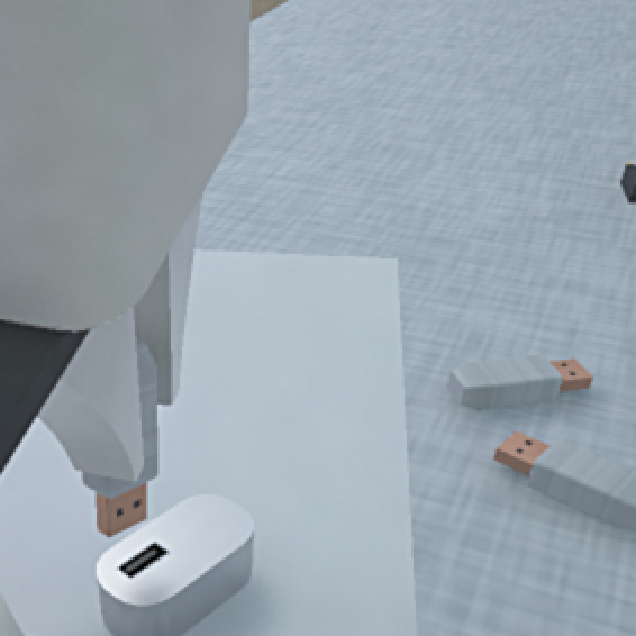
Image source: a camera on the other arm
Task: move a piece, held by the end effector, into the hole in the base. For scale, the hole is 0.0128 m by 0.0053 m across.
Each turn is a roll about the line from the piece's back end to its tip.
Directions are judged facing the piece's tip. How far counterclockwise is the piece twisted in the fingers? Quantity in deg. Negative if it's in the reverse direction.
27
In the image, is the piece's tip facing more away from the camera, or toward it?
away
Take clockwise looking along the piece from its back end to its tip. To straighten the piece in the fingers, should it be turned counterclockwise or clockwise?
counterclockwise
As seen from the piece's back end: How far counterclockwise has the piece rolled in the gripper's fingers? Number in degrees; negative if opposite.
-27
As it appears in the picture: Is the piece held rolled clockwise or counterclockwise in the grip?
clockwise
